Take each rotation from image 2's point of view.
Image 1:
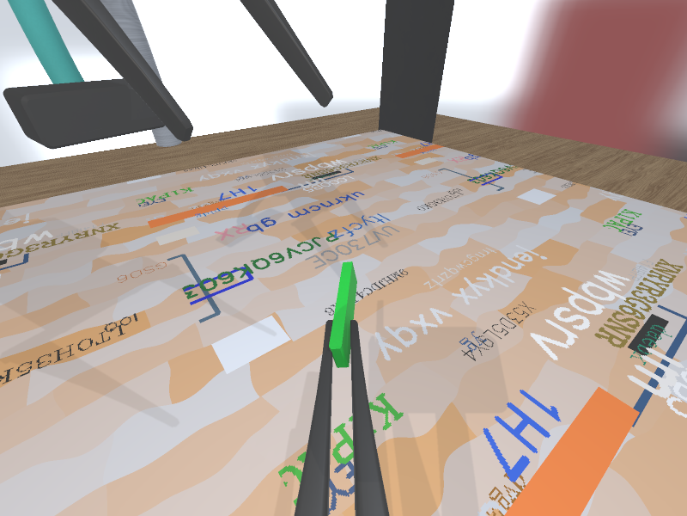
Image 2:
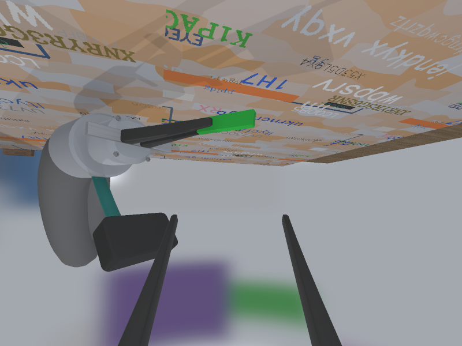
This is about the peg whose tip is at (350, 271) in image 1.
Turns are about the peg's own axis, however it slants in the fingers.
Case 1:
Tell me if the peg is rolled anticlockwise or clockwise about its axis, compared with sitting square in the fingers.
clockwise
